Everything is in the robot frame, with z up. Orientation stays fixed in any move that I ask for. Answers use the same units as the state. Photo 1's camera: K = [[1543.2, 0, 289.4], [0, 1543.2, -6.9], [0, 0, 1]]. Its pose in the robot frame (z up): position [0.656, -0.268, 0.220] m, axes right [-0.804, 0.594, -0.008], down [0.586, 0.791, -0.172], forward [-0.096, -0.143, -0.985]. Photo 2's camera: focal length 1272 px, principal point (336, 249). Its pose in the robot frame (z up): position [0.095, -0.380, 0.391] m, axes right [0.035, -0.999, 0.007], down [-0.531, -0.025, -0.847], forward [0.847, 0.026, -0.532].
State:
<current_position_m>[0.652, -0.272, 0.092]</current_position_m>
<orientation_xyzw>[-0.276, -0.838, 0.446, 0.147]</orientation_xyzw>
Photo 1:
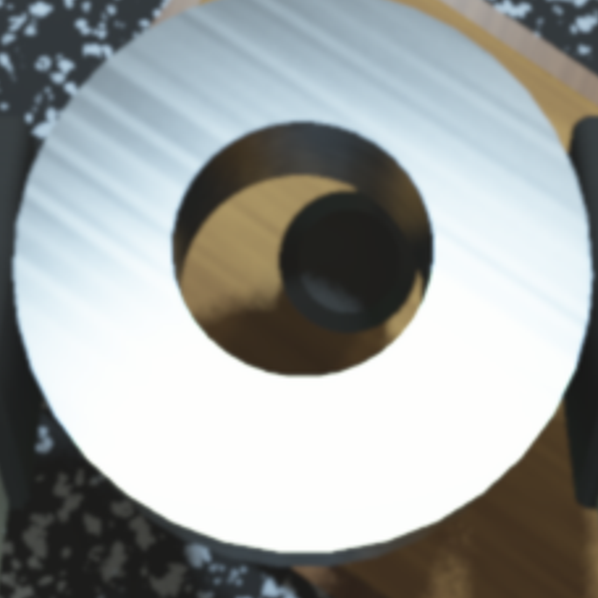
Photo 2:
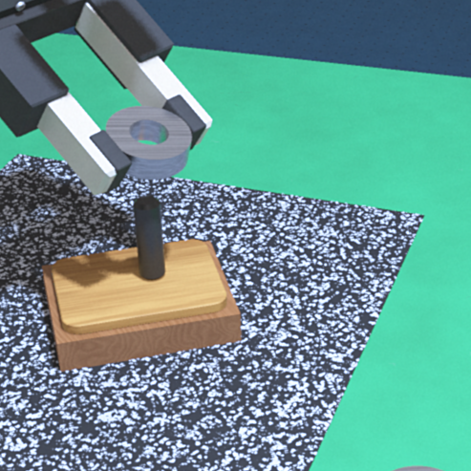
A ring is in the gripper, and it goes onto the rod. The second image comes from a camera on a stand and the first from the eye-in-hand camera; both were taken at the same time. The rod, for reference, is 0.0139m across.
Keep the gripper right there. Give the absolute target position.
[0.652, -0.272, 0.092]

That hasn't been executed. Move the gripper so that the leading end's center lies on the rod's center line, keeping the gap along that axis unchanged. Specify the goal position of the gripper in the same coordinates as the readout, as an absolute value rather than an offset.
[0.647, -0.271, 0.092]
